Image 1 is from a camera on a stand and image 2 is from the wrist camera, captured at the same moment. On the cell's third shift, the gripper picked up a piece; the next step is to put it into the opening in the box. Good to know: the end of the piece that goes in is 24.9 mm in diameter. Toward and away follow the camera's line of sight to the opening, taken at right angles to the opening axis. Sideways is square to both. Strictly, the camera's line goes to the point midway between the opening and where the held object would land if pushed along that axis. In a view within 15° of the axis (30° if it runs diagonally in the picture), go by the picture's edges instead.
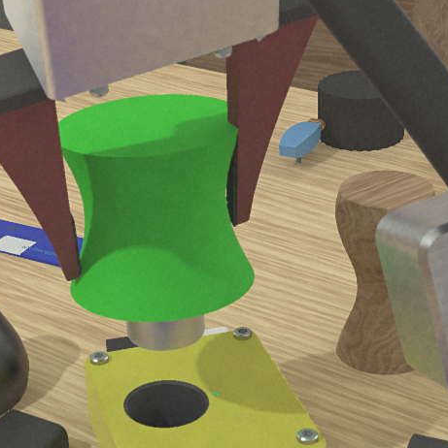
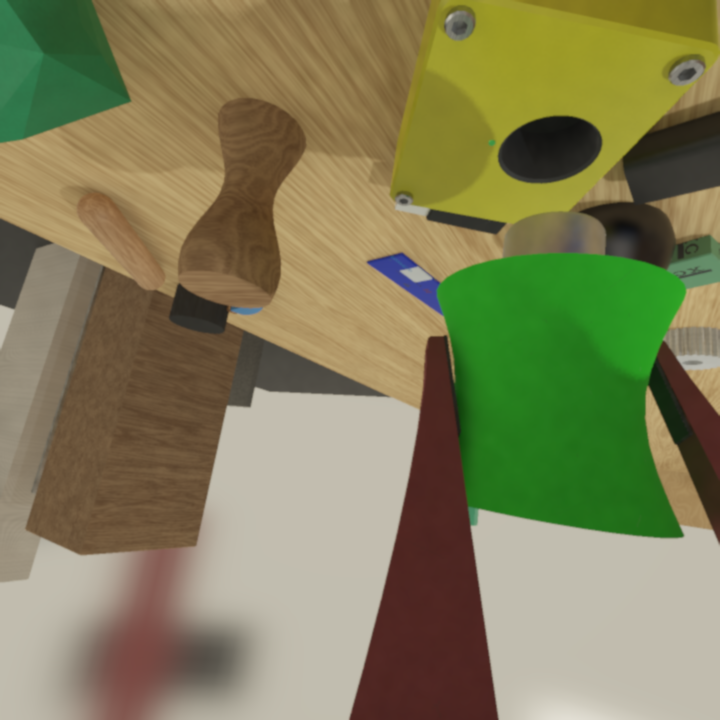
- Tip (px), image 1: (166, 333)
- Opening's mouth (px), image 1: (166, 403)
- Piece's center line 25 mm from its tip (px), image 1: (160, 262)
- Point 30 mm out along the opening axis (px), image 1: (161, 325)
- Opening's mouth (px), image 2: (547, 153)
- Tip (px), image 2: (553, 234)
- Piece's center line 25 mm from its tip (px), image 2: (547, 323)
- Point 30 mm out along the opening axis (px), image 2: (543, 243)
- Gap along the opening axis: 30.4 mm
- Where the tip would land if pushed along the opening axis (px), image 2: (557, 138)
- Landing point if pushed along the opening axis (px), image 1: (171, 412)
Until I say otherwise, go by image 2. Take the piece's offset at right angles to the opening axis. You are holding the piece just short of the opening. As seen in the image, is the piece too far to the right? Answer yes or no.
Yes
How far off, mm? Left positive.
-2.4 mm
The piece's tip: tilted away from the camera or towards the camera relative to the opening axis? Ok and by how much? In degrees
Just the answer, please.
4° towards
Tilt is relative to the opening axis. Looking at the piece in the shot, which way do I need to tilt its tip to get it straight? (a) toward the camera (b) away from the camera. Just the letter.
b
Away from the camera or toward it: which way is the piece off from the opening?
toward
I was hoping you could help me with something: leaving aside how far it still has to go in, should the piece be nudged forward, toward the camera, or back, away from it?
back
